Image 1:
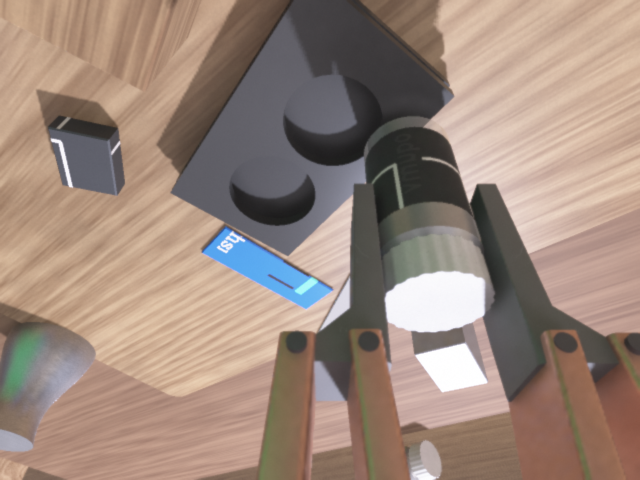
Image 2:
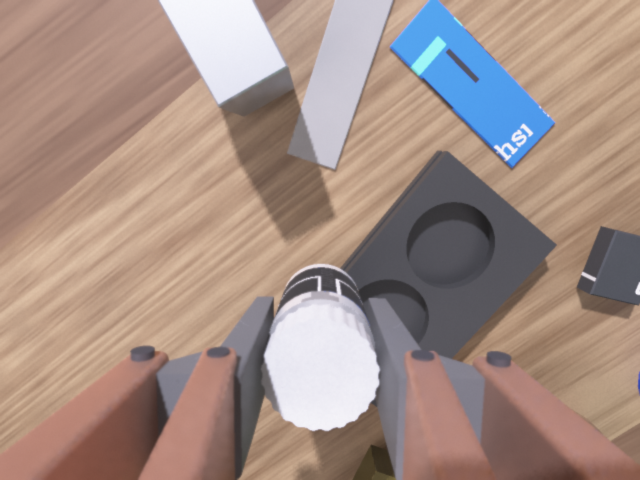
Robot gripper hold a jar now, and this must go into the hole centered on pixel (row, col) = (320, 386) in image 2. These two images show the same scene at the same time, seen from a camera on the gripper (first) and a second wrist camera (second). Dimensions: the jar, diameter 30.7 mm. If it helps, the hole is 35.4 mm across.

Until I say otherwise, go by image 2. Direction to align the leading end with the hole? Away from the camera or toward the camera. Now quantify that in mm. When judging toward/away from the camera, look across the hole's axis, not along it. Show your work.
Image 2: leading end at (321, 300), hole at (386, 320)
Image 1: leading end at (405, 150), hole at (332, 124)
Let g be the gap along the axis, d the offset away from image 2's camera, and s the offset to the right in image 2
s ≈ -23.4 mm
In image 2 it looks -16.8 mm out along the axis: 0.44 g + 0.89 d + 0.13 s = -16.8
In image 1 it looks 8.0 mm out along the axis: 0.47 g - 0.84 d + 0.26 s = 8.0
Solving: g = 1.2 mm, d = -16.1 mm
So: Away, 16.1 mm
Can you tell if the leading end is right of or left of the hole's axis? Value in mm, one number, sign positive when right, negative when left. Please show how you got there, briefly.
Leading end at (321, 300), hole at (386, 320)
Gap along the axis ≈ 1.5 mm
Pushed straight in, it lands at (321, 299)
Its miss has a component of 57.5 px left
Scale that way ≈ 2.46 px/mm
Offset = 57.5 / 2.46 = 23.4 mm
So: -23.4
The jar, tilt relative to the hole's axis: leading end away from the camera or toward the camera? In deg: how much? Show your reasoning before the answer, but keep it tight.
Leading end at (321, 300)
50 mm back along its center line: (320, 349)
If it were straight, that would be at (326, 365)
The difference has a component of 15.9 px toward the camera
At about 3.21 px/mm, that's 15.9 / 3.21 = 5.0 mm
Its rear end leans asin(5.0 / 50) = 6° that way, so its leading end points away from the camera
So: Away, 6 deg
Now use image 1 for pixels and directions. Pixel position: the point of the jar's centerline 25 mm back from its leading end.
(415, 197)
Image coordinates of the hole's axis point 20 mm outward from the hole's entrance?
(331, 154)
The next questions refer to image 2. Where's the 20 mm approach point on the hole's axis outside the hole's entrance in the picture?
(395, 343)
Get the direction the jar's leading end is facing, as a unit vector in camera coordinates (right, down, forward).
[0.01, -0.14, 0.99]
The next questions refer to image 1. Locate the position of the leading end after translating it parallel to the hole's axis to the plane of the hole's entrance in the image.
(405, 147)
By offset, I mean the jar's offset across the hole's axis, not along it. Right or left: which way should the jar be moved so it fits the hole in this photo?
left
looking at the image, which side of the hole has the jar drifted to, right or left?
right
